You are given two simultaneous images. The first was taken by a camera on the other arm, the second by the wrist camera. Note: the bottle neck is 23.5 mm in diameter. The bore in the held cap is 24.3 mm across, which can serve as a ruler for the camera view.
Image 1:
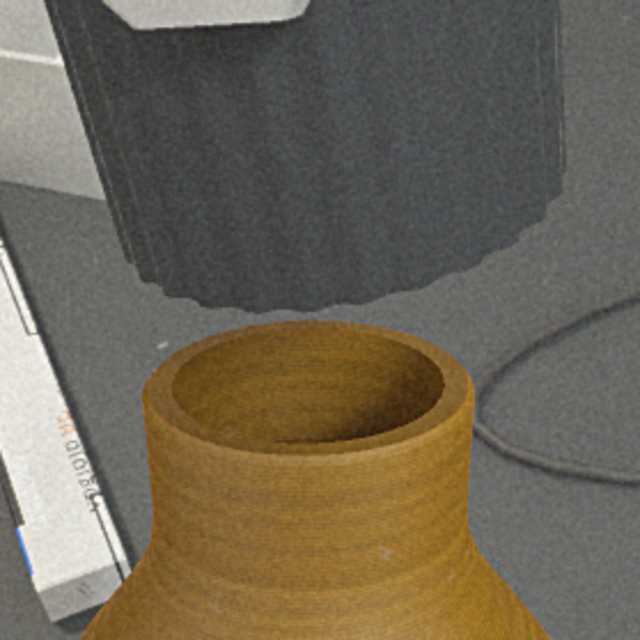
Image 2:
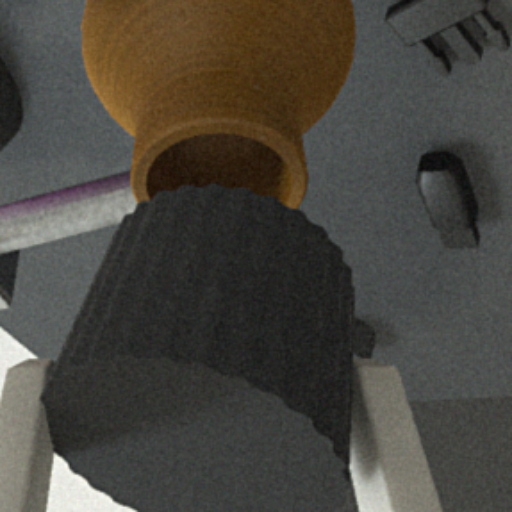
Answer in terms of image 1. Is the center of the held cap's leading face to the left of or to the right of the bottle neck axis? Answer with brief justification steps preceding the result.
Leading end at [338, 192], bottle neck at [308, 380]
Gap along the axis ≈ 13.2 mm
Pushed straight on, it lands at [339, 377]
Its miss has a component of 31.1 px to the right
Scale that way ≈ 14.08 px/mm
Offset = 31.1 / 14.08 = 2.2 mm
Answer: Right
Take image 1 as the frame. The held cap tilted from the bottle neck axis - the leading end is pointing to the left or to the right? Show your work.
Leading end at [338, 192]
10 mm back along its center line: [311, 37]
If it were straight, that would be at [338, 27]
The difference has a component of 27.3 px to the left
At about 16.57 px/mm, that's 27.3 / 16.57 = 1.6 mm
Its tail end leans asin(1.6 / 10) = 9° that way, so its leading end points to the right
Answer: Right
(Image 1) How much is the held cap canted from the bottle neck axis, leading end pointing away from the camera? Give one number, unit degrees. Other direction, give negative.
9
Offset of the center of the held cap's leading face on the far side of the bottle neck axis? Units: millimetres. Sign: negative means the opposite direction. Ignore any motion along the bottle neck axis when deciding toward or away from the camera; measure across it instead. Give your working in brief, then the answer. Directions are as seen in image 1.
Image 1: leading end at [338, 192], bottle neck at [308, 380]
Image 2: leading end at [227, 279], bottle neck at [218, 187]
Let g be the gap along the axis, d the offset away from image 1's camera, and s the offset to the right in image 1
s ≈ 2.2 mm
In image 1 it looks 12.1 mm out along the axis: 0.91 g + 0.42 d - 0.01 s = 12.1
In image 2 it looks 1.0 mm across the axis (right is positive): 0.97 d + 0.25 s = 1.0
Solving: g = 13.1 mm, d = 0.5 mm
Answer: 0.5
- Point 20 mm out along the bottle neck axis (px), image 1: [303, 84]
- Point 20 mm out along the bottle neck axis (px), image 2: [220, 320]
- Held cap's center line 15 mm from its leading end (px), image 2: [201, 389]
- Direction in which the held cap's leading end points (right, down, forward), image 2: [0.25, -0.56, 0.79]
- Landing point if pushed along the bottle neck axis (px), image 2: [225, 197]
